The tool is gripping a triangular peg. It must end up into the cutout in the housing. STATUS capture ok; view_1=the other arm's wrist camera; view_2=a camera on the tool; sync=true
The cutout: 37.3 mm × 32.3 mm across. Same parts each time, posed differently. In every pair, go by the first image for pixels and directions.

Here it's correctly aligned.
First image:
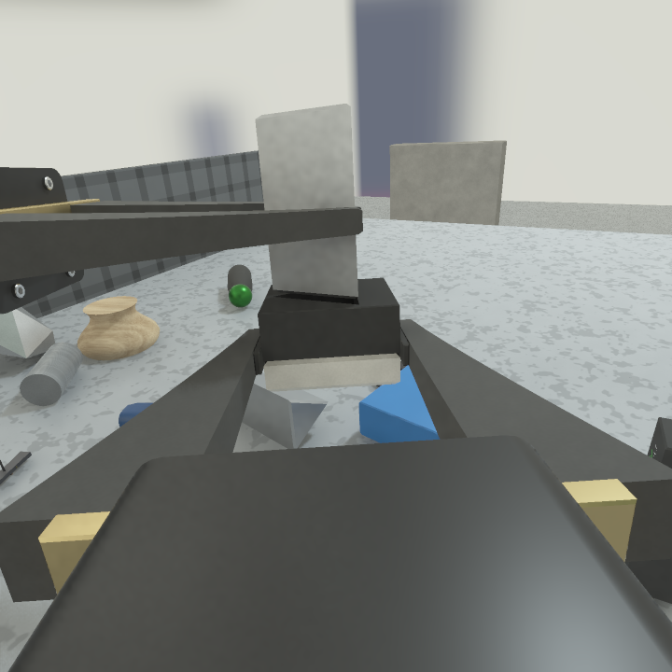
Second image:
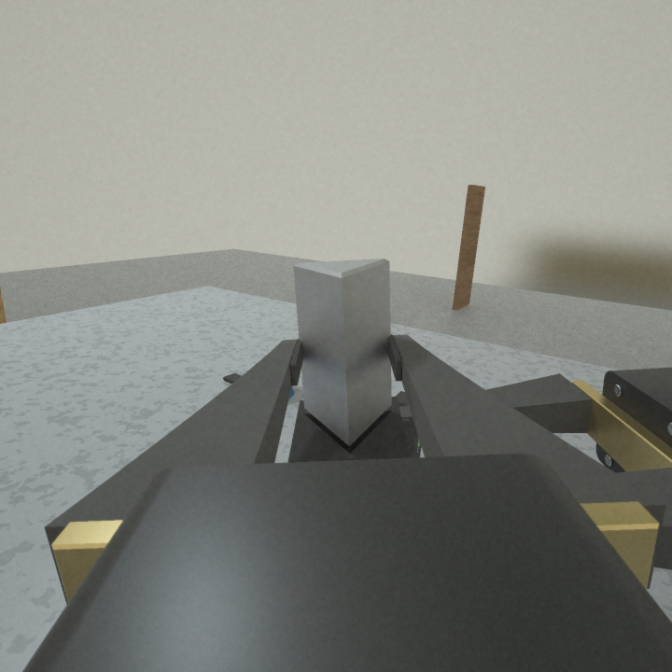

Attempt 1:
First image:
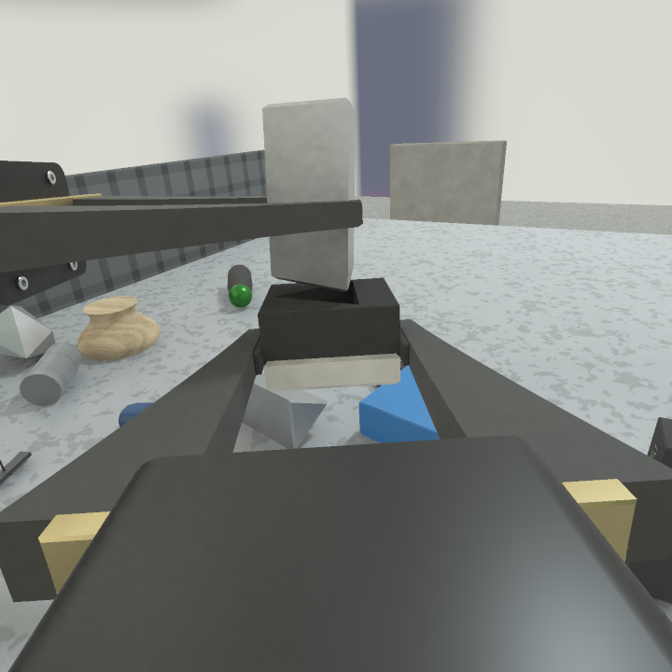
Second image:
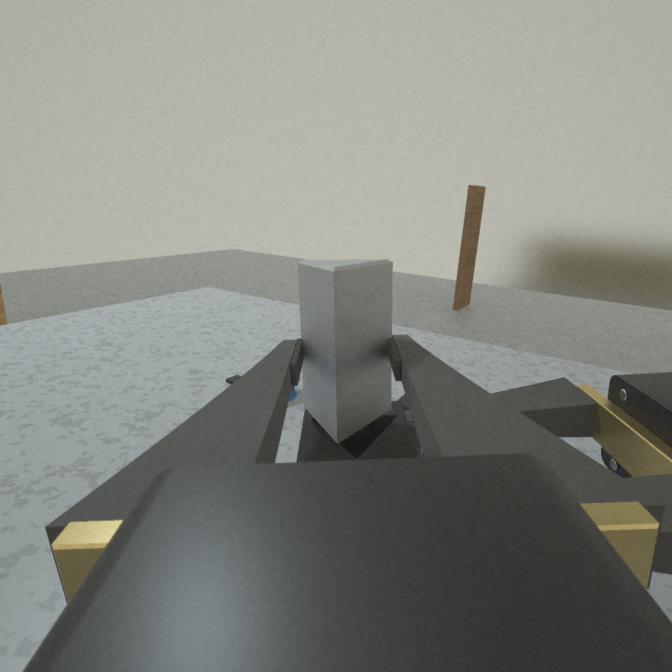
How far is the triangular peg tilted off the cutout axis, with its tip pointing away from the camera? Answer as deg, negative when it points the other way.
2

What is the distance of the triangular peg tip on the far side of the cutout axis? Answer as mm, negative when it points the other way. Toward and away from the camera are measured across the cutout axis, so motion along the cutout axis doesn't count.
4.2

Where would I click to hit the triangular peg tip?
(324,279)

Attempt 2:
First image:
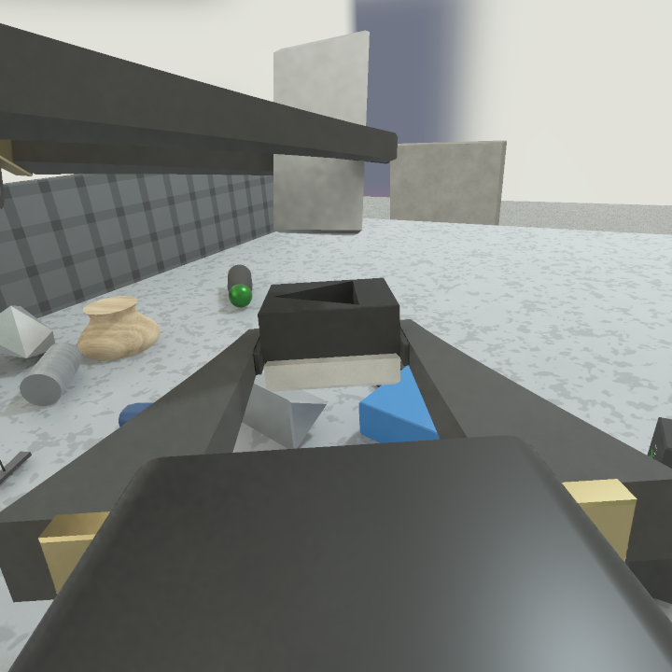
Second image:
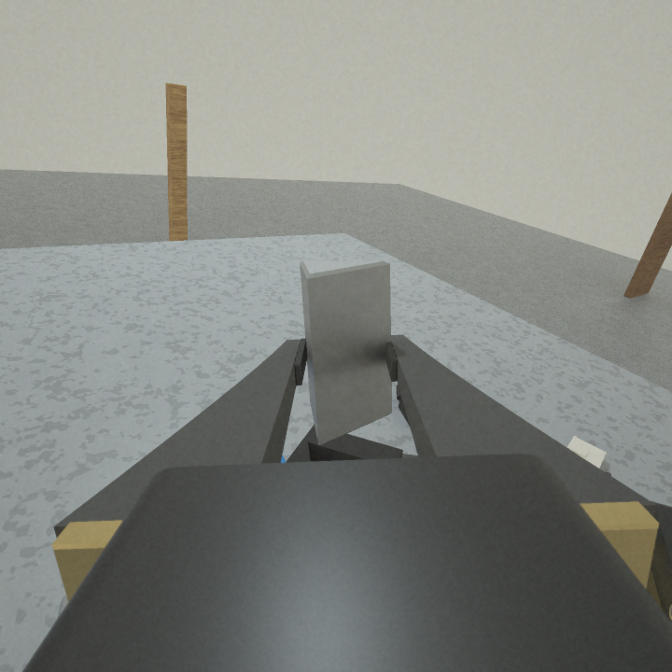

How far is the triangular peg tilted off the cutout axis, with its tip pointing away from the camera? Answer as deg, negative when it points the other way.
-8

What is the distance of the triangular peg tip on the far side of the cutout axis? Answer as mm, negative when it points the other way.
1.1

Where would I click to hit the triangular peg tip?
(330,234)
